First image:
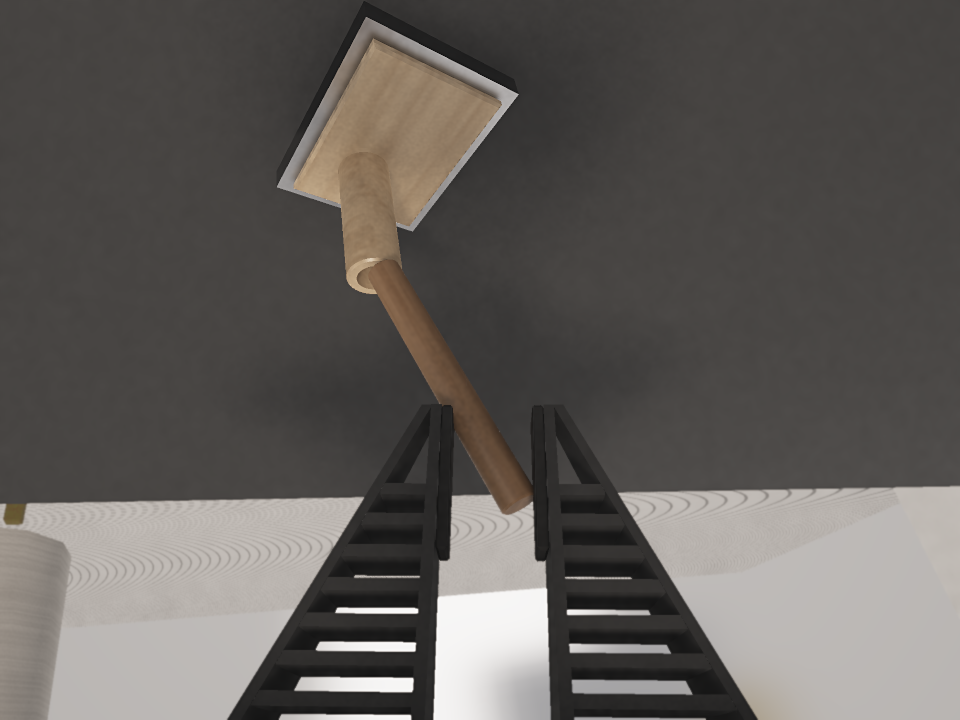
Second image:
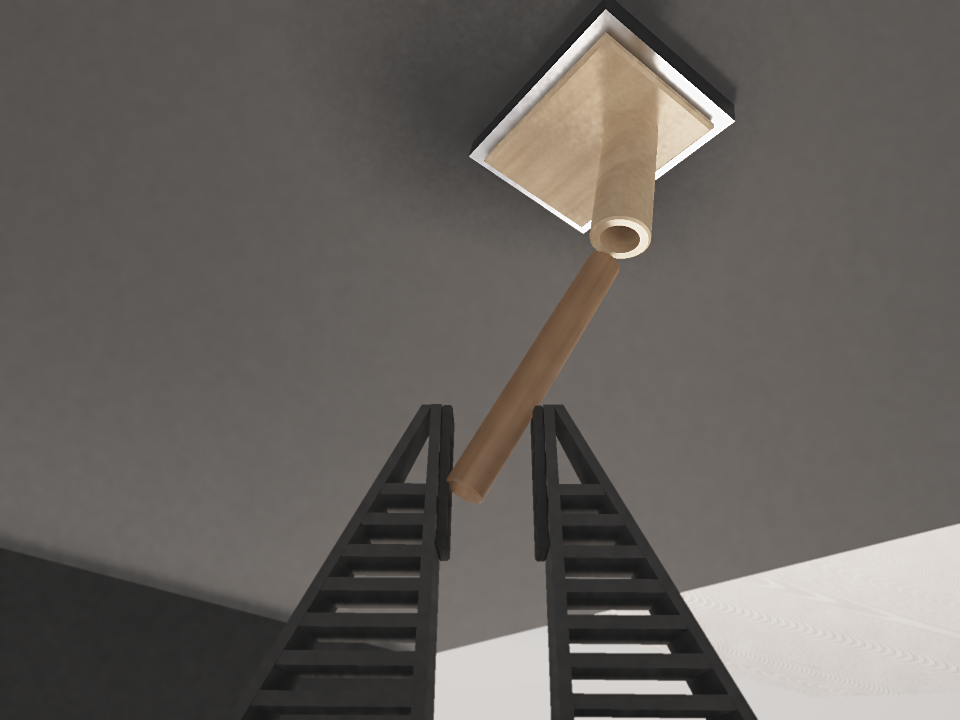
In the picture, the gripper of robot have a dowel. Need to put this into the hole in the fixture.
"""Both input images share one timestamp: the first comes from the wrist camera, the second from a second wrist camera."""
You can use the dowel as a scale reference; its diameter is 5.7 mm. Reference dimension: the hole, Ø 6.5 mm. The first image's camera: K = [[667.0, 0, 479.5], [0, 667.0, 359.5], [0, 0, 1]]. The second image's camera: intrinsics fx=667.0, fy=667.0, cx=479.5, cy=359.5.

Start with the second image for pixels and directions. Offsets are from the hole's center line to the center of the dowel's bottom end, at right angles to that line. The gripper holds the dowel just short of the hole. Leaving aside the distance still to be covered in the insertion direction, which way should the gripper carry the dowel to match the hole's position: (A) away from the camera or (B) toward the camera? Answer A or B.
B
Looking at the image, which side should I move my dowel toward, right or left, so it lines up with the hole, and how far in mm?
Right, 2.1 mm
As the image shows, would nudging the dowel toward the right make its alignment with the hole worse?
No
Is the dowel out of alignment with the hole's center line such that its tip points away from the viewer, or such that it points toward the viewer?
Away
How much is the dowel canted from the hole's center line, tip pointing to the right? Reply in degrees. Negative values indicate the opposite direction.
19
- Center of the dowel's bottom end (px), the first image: [382, 270]
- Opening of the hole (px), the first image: [375, 278]
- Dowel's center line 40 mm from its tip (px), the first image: [497, 465]
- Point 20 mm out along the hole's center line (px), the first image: [385, 374]
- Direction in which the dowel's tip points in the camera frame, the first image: [-0.48, -0.76, 0.44]
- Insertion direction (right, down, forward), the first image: [-0.16, -0.84, 0.51]
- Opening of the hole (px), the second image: [619, 239]
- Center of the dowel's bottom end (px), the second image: [604, 263]
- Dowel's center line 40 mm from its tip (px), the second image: [487, 453]
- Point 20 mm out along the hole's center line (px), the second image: [609, 339]
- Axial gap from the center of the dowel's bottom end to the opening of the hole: 1.9 mm
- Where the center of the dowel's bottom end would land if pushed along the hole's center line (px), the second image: [605, 254]
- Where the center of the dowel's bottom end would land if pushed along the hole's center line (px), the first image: [381, 261]
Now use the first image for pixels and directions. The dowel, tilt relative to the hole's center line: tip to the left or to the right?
Left
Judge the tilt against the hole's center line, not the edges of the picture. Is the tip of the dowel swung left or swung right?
It's swung left.
